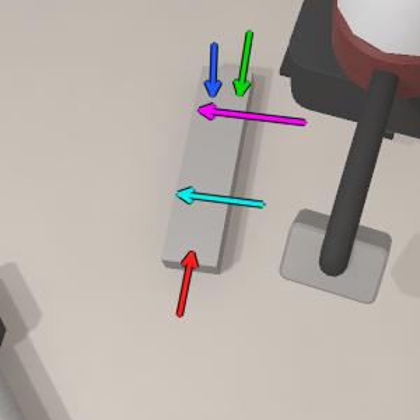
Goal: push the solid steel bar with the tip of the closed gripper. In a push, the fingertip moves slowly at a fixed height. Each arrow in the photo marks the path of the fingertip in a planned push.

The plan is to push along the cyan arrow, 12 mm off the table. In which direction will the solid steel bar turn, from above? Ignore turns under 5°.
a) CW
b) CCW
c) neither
a
